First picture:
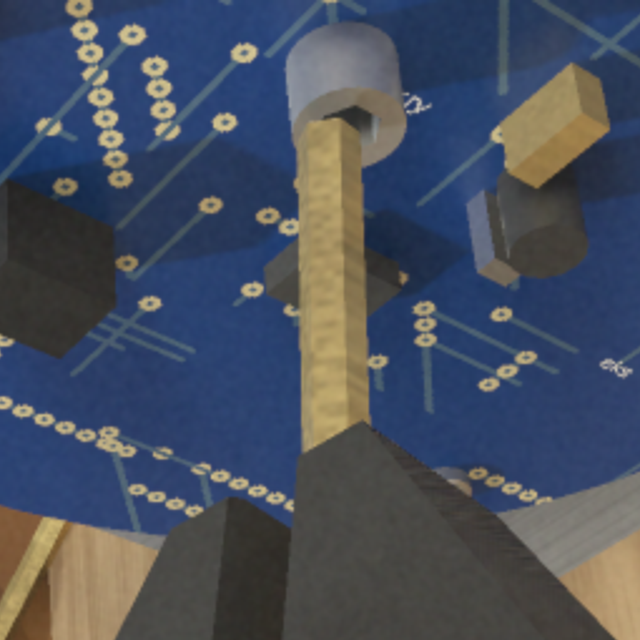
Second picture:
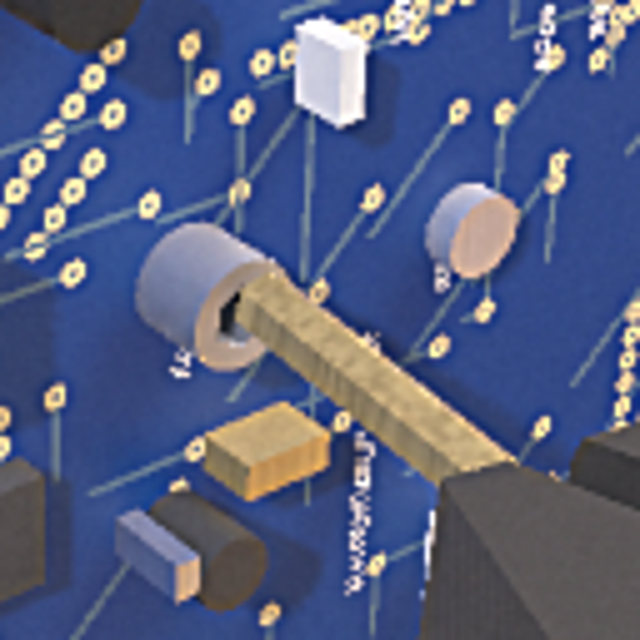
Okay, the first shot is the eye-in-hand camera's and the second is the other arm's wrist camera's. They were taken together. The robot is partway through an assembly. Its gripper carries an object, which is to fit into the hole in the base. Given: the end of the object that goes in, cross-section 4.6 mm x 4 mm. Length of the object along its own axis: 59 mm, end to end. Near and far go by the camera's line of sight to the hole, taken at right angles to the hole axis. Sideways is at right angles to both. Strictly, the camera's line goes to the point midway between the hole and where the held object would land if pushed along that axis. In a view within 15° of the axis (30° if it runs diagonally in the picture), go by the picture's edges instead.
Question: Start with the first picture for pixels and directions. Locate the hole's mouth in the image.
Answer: (349, 129)

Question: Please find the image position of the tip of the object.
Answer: (328, 135)

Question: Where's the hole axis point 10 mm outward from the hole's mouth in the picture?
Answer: (361, 234)

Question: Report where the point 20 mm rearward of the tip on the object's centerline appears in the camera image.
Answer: (334, 370)

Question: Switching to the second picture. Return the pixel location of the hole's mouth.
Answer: (243, 316)

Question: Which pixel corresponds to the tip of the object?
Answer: (260, 299)

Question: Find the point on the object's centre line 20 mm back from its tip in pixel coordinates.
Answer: (440, 444)

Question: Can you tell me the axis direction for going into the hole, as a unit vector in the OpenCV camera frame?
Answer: [-0.57, -0.44, 0.70]

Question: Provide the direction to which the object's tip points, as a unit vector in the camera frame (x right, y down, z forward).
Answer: [-0.48, -0.47, 0.74]

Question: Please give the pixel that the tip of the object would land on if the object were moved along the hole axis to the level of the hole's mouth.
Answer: (244, 288)

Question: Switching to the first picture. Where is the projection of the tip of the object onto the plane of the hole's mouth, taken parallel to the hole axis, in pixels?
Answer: (326, 117)

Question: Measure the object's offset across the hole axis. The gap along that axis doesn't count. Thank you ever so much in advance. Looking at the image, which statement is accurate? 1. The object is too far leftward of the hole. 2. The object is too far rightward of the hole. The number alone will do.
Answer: 1

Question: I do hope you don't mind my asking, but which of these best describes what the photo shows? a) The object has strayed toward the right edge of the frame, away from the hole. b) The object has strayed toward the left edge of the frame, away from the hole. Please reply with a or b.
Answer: b

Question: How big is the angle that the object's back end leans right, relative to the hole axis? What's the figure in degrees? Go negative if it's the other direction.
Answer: -4

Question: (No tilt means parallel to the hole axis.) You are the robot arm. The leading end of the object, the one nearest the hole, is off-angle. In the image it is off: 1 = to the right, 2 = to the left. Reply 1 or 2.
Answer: 1

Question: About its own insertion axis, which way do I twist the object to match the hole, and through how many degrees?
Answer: Counterclockwise, through 8 degrees.

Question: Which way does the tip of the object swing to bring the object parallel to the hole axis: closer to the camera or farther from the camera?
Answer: farther

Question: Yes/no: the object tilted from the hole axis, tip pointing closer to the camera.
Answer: yes

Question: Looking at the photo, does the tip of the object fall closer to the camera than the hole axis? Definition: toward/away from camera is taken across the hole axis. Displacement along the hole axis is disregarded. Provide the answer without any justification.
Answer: yes

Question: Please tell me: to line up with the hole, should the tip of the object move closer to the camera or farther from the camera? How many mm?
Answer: farther, 1.6 mm

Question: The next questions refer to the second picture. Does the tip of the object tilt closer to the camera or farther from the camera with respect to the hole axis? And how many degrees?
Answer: farther, 4°

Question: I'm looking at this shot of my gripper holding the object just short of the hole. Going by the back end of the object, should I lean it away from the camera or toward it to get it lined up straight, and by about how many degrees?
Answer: Away from the camera, 4°
